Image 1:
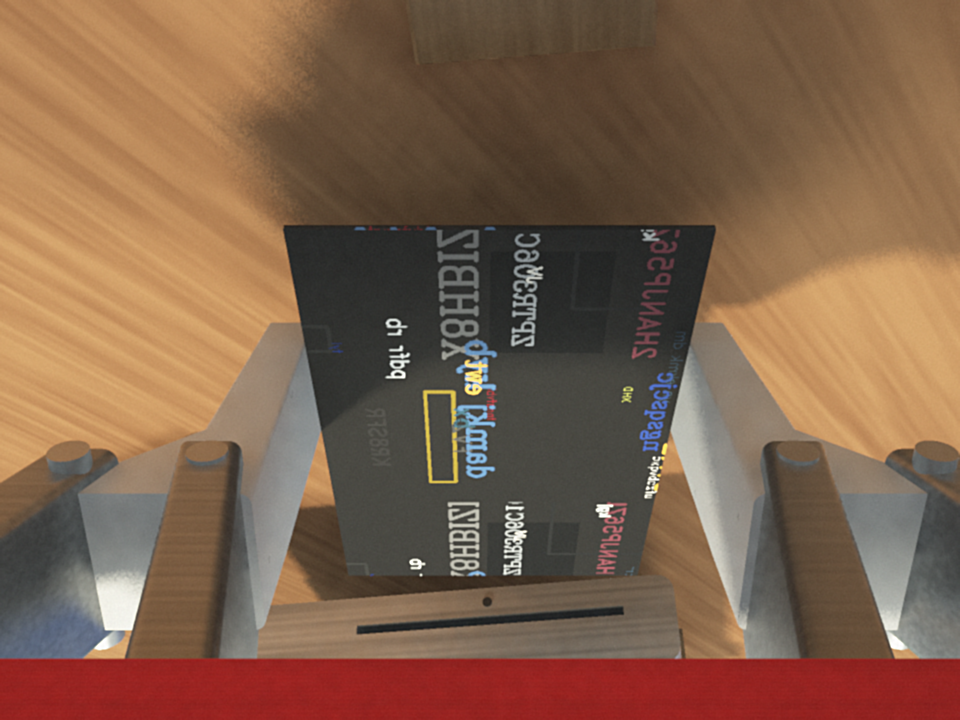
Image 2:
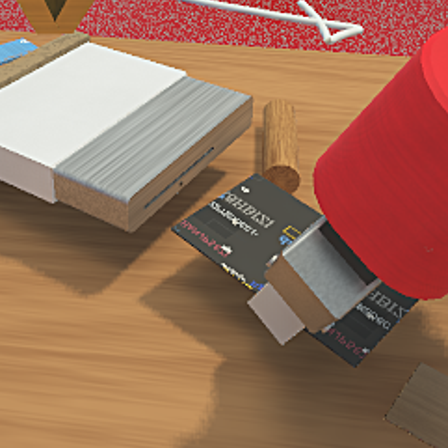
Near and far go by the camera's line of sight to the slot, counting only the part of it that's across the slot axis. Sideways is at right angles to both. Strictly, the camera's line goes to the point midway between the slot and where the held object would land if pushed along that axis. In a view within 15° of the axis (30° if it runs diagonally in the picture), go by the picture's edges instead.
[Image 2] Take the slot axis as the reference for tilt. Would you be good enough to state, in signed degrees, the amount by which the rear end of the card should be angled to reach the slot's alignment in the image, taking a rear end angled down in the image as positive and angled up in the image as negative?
-12°
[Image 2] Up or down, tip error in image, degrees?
Up 12°
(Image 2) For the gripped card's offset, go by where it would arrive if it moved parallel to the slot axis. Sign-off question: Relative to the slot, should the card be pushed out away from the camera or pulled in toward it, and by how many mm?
Out away from the camera, 2.7 mm
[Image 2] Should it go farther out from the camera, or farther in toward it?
Farther out from the camera, 2.7 mm.
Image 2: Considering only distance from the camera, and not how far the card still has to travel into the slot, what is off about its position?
It is too close to the camera
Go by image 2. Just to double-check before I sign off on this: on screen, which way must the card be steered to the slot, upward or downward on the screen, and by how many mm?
Upward, 3.8 mm
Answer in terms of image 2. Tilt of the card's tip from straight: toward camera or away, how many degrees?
Away, 4°
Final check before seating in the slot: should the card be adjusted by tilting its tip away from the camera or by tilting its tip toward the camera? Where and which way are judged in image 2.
It should be adjusted by tilting its tip 4° toward the camera.
